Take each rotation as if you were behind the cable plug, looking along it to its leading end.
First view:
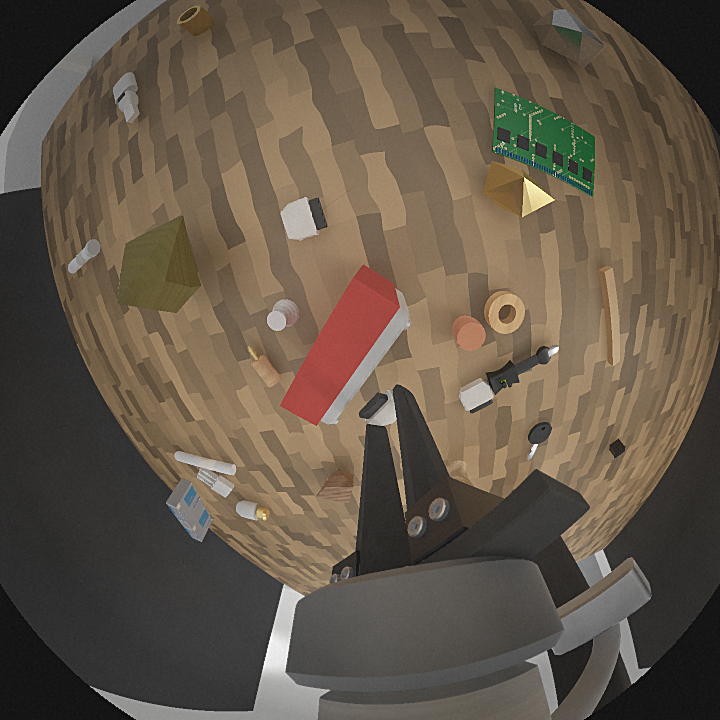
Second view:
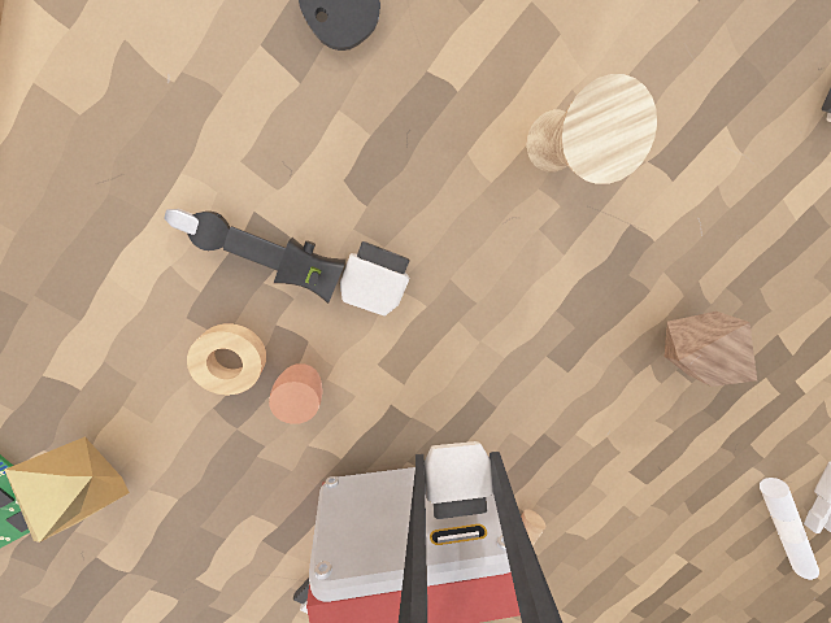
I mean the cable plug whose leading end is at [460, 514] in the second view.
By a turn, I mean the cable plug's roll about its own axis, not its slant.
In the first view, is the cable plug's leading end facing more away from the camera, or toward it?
Toward
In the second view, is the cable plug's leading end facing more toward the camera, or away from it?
Away
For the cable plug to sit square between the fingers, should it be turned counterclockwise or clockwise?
Clockwise
